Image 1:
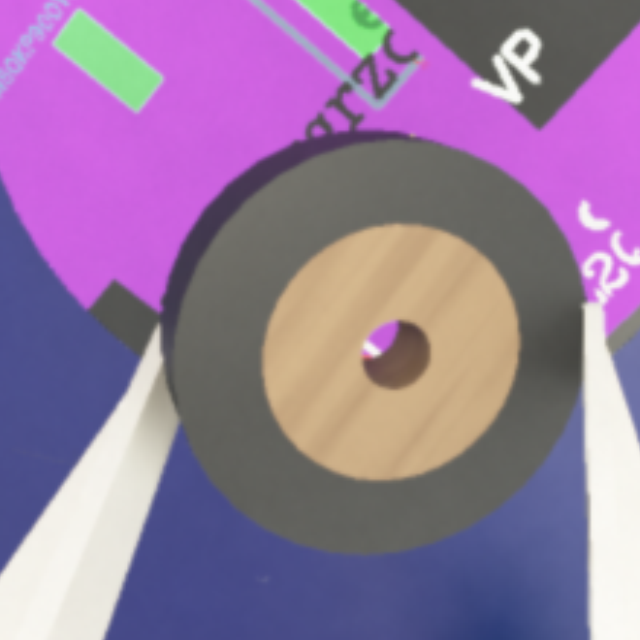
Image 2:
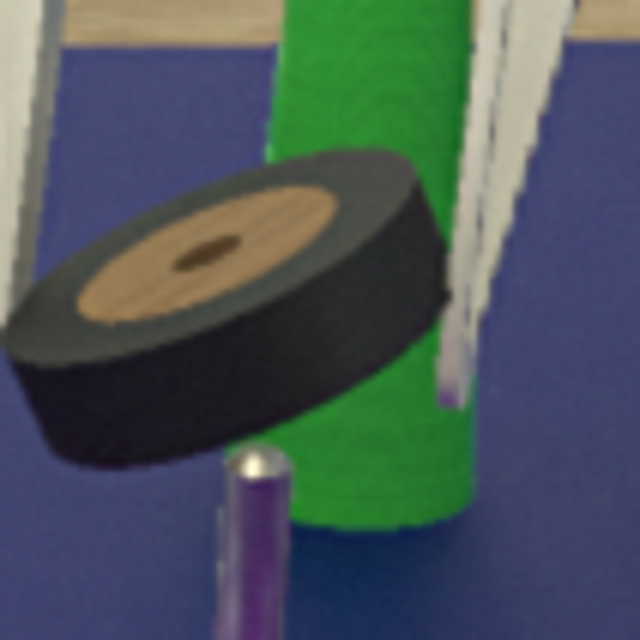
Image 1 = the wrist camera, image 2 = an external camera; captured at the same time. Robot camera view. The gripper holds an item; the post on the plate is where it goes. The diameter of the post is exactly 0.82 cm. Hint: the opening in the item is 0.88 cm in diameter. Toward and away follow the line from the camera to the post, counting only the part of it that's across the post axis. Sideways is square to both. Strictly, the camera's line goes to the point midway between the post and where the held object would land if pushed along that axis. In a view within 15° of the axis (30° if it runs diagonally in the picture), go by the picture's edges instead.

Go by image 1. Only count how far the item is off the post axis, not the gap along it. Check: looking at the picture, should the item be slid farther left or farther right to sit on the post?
Farther left

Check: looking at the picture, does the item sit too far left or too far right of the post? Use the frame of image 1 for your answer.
Too far right

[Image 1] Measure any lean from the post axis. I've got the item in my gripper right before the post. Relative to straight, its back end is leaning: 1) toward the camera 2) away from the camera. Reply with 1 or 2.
1

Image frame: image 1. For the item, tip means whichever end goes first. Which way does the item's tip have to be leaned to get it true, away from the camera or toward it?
Toward

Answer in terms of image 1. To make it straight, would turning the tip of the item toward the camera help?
Yes

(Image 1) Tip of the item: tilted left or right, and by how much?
Left by 20°

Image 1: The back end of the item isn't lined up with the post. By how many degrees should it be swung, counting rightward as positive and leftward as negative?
-20°
